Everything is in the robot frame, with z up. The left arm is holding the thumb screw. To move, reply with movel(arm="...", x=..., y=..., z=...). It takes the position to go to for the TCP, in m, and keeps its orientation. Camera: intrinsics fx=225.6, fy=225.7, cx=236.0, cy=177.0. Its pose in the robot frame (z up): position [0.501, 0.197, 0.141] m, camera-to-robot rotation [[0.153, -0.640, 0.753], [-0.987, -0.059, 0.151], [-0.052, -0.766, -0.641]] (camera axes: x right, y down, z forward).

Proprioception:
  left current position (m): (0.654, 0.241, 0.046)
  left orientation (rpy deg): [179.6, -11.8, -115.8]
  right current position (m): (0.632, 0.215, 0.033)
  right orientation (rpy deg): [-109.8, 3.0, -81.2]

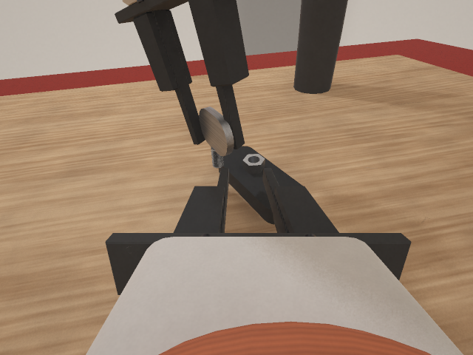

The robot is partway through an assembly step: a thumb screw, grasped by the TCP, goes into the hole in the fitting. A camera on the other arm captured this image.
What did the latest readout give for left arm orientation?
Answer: [179.6, -11.8, -115.8]

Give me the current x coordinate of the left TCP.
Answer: 0.654
